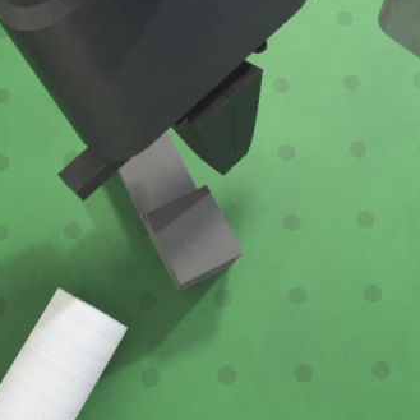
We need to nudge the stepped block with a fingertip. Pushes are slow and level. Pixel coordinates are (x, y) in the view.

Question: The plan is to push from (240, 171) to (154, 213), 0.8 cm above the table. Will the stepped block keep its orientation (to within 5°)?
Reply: No.
